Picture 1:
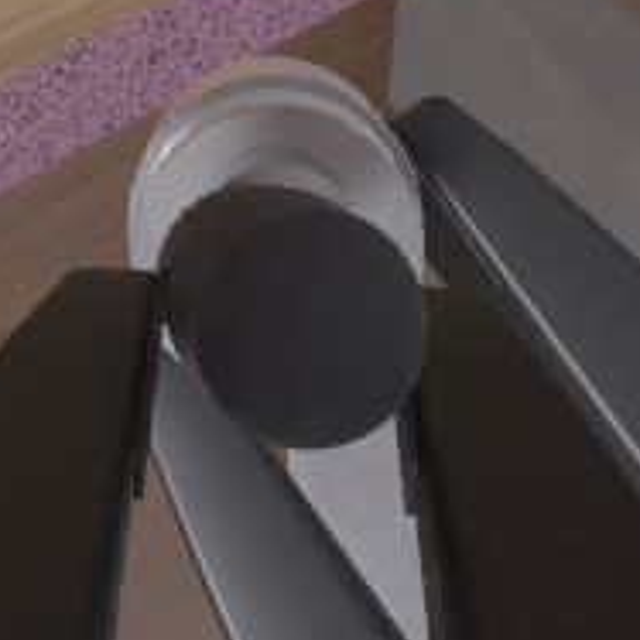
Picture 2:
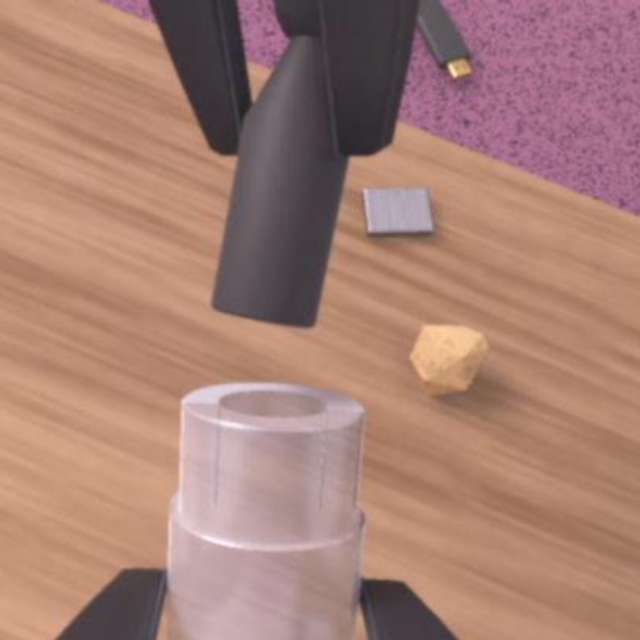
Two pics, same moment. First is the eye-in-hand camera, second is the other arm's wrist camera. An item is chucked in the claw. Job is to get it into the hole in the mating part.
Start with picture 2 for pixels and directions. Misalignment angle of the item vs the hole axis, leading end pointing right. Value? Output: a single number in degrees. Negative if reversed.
-8
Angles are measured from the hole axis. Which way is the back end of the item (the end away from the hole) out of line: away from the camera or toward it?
Away from the camera
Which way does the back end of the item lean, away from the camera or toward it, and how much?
Away from the camera, 4 degrees.
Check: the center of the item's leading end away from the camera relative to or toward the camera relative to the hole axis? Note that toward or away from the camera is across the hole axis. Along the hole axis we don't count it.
away
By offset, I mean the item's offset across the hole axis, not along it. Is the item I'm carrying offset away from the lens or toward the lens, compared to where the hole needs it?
It's offset away from the lens.
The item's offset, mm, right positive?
-2.5 mm
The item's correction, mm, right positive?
2.5 mm
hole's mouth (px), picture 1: (278, 253)
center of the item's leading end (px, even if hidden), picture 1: (247, 278)
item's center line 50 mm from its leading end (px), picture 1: (311, 327)
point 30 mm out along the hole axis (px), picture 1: (285, 320)
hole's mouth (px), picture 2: (273, 403)
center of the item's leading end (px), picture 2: (262, 317)
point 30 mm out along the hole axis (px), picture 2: (284, 212)
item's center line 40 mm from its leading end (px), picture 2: (312, 58)
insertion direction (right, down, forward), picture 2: [-0.05, 0.97, 0.22]
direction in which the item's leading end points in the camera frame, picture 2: [-0.19, 0.97, 0.16]
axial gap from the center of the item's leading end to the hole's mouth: 13.4 mm
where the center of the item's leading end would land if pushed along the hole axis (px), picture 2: (258, 399)
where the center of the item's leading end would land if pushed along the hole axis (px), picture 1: (247, 251)
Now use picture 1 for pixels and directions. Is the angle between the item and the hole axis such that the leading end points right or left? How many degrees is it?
left, 4 deg
